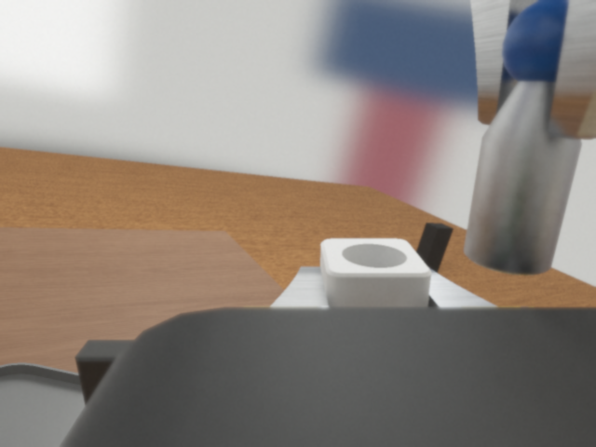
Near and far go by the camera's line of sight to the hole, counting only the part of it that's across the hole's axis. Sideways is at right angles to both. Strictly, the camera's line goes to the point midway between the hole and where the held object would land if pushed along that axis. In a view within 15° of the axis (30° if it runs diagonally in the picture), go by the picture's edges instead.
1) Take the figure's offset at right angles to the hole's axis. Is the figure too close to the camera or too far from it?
Too close
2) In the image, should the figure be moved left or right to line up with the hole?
Left
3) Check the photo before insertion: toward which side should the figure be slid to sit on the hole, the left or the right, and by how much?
The left, 29.3 mm
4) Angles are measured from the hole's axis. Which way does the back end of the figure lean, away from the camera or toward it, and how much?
Toward the camera, 2 degrees.
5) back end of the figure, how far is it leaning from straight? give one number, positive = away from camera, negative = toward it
-2°
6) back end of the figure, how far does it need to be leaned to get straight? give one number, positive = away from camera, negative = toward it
+2°
